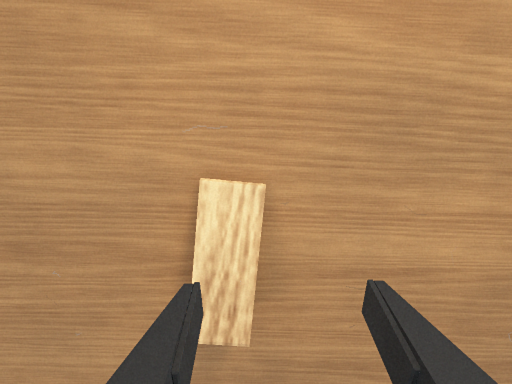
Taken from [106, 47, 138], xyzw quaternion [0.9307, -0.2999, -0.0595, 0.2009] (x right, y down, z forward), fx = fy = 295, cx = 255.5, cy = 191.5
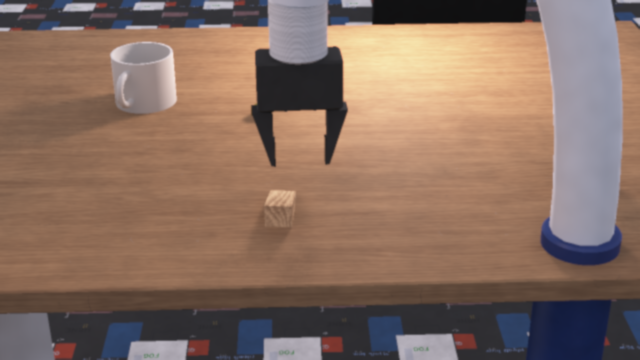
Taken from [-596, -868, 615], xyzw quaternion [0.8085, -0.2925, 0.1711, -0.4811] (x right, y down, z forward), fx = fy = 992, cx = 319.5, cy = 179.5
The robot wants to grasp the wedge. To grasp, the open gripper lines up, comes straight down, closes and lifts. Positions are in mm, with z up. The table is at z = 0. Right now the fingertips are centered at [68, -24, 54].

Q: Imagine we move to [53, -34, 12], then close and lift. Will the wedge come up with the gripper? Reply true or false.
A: false

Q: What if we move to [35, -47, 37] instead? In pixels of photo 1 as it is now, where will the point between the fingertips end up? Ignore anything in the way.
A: [248, 330]

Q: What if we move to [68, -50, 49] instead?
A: [316, 326]
